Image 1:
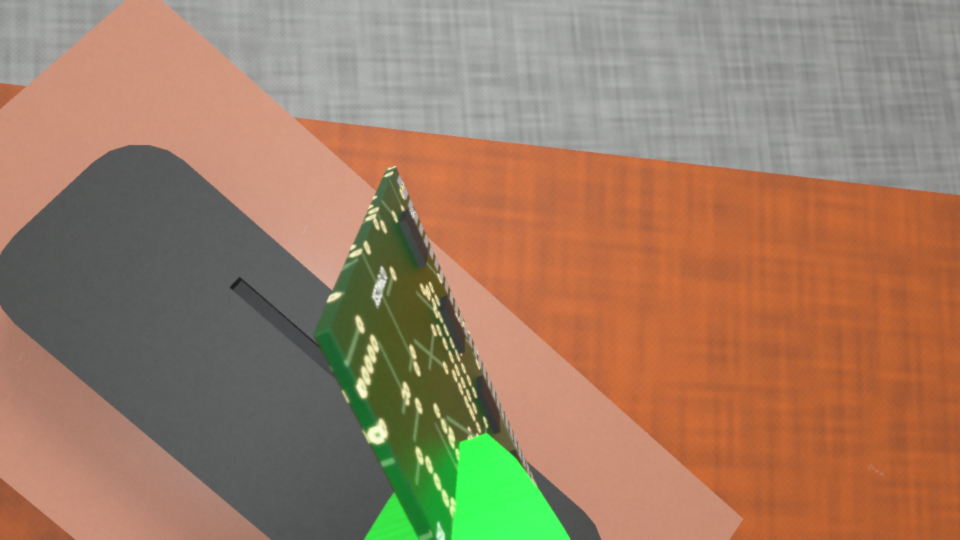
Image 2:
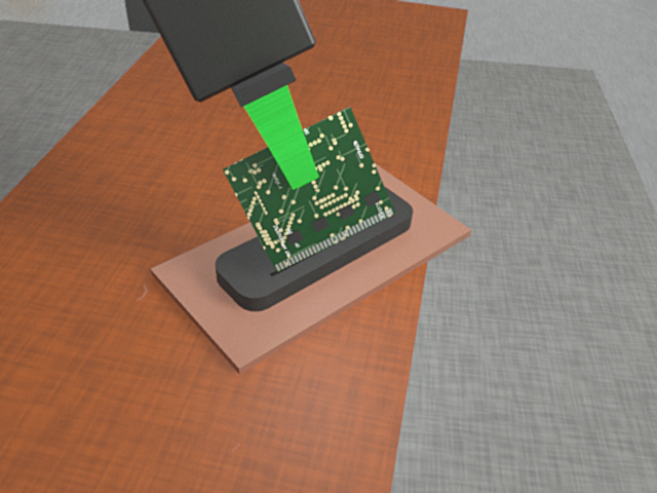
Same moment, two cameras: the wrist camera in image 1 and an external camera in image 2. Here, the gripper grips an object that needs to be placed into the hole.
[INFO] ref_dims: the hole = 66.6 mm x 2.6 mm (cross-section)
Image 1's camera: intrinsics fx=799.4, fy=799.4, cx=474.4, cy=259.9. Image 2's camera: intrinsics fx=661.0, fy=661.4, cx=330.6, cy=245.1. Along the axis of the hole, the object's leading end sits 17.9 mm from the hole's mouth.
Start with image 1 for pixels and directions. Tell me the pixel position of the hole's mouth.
(376, 405)
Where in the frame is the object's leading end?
(472, 350)
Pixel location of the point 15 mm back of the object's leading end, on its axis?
(472, 397)
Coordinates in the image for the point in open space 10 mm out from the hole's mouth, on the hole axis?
(383, 407)
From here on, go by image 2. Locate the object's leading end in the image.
(336, 242)
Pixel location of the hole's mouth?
(321, 248)
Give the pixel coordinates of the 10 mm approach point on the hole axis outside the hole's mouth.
(322, 234)
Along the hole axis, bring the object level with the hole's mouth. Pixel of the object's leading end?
(334, 268)
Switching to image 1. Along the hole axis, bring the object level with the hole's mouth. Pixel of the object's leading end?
(451, 354)
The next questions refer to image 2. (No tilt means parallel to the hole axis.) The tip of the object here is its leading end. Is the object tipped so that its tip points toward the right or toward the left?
Its tip points toward the right.
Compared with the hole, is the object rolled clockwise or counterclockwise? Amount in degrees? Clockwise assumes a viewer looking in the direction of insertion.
25 degrees clockwise
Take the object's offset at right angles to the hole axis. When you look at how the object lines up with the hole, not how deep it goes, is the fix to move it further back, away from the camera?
Yes
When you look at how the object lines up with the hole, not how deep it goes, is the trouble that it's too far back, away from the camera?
No
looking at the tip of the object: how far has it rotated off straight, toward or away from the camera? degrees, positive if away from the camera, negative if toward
-17°
